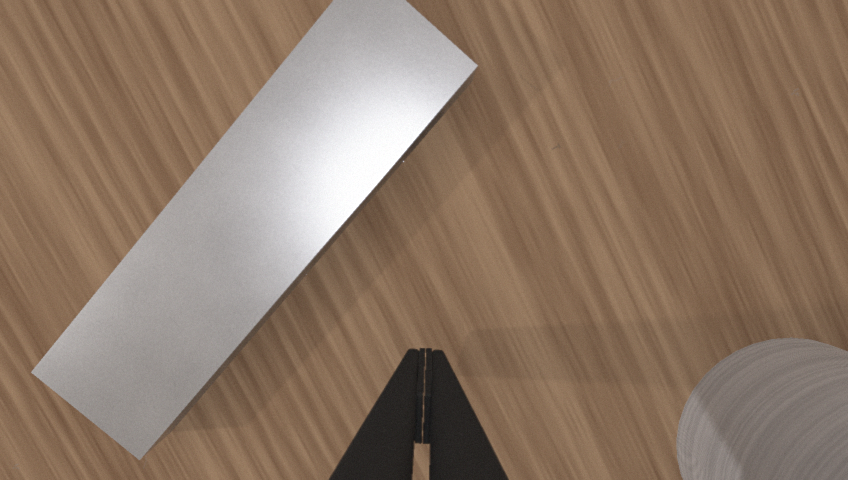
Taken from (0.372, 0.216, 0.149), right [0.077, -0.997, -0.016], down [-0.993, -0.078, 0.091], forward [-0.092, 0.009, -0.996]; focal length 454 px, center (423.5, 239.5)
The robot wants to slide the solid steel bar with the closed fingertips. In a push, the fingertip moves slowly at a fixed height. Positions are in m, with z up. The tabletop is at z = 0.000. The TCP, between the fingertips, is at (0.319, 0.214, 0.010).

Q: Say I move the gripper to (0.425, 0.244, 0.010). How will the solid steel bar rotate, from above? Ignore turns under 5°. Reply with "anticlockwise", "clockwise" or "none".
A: anticlockwise

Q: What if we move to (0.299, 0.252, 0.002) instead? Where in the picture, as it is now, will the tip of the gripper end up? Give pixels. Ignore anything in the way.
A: (309, 407)

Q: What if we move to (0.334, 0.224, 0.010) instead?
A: (396, 318)

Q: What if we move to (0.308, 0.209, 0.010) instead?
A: (437, 401)
